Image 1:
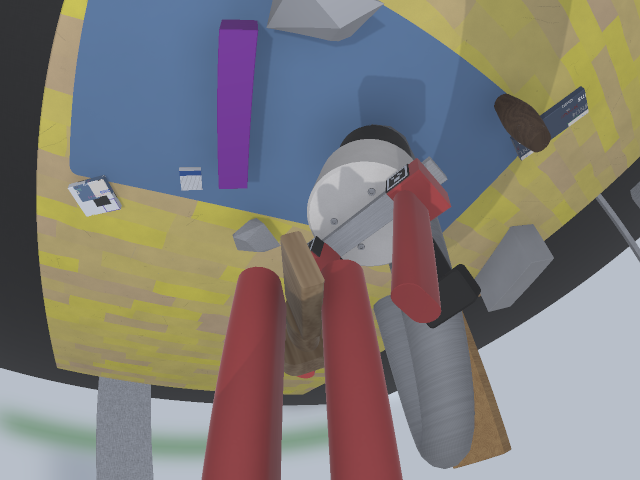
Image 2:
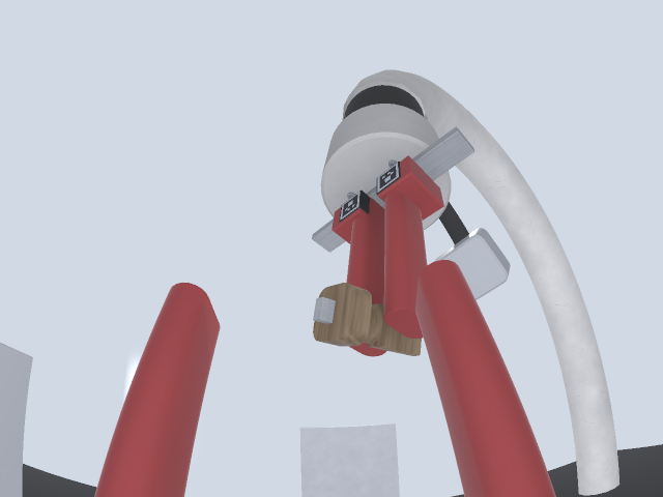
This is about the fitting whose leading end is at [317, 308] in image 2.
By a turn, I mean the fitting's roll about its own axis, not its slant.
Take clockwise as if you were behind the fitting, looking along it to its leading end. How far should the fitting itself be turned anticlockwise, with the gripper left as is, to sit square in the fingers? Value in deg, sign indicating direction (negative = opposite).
-18
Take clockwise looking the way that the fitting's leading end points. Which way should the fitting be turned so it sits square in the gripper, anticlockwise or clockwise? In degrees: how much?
18° clockwise
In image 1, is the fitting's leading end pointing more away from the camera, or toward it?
Away
